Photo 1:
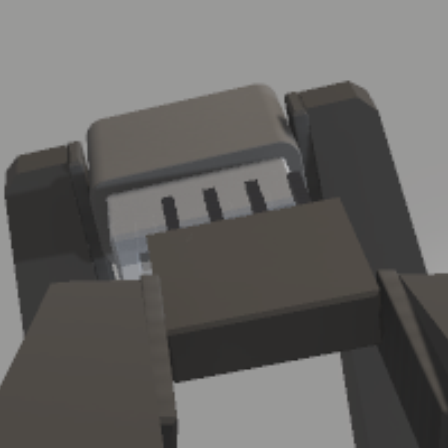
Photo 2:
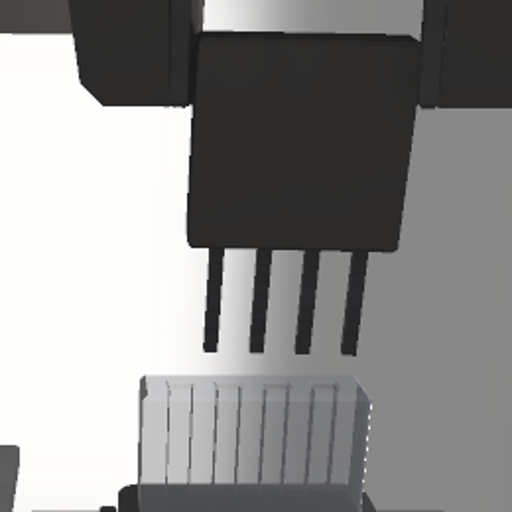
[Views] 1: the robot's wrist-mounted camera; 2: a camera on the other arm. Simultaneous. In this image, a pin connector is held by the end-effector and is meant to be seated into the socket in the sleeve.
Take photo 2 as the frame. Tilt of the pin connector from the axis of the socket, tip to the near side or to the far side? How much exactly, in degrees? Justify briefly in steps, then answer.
If it were straight, the pin connector would be seen about 75° from end-on
It's seen about 70° from end-on
Its tail end leans 75 - 70 = 5° to the near side, so its tip points to the far side
Answer: far side, 5°
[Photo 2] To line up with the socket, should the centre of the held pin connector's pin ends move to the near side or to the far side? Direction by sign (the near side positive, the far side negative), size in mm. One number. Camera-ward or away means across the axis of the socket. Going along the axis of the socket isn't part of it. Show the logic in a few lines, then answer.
Photo 2: tip at (279, 351), socket at (252, 384)
Photo 1: tip at (230, 190), socket at (210, 248)
Let g be the gap along the axis, d the offset away from photo 2's camera, and s the offset to the right in photo 2
s ≈ 1.8 mm
In photo 2 it looks 2.6 mm out along the axis: 0.96 g + 0.28 d = 2.6
In photo 1 it looks -4.3 mm out along the axis: 0.43 g - 0.89 d + 0.14 s = -4.3
Solving: g = 1.1 mm, d = 5.6 mm
Answer: +5.6
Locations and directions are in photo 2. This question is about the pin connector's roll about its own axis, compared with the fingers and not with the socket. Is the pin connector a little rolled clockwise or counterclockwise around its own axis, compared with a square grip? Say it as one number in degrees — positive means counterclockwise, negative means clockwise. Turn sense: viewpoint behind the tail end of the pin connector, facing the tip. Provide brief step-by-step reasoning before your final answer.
Across its tip, its midline runs from (203, 349) to (355, 353)
Square in the fingers, that would run from (203, 345) to (355, 358)
So it's rolled about 10° counterclockwise
Answer: +10
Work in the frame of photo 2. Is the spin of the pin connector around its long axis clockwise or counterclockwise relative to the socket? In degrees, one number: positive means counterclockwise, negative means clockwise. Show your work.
Across its tip, its midline runs from (203, 349) to (355, 353)
Matched to the socket, that would run from (203, 350) to (354, 352)
So it's rolled about 2° clockwise
Answer: -2
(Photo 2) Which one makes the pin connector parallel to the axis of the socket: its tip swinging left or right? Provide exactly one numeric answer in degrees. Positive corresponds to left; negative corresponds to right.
-2
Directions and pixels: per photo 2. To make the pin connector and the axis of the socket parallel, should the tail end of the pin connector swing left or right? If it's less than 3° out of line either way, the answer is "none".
none
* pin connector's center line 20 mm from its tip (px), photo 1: (269, 319)
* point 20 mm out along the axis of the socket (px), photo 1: (237, 364)
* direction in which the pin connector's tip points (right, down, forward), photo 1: [-0.06, -0.50, 0.86]
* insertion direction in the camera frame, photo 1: [-0.02, -0.43, 0.90]
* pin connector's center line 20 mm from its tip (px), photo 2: (304, 76)
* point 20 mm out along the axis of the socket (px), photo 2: (268, 95)
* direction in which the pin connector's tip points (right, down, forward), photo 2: [-0.01, 0.88, 0.47]
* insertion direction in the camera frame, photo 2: [0.00, 0.92, 0.40]
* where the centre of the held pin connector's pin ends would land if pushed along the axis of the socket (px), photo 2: (278, 364)
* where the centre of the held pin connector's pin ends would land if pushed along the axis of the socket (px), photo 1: (229, 185)
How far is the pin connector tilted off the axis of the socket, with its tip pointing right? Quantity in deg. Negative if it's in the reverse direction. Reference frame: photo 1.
-1
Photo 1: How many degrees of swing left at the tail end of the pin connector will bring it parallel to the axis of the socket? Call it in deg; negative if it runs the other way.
+1
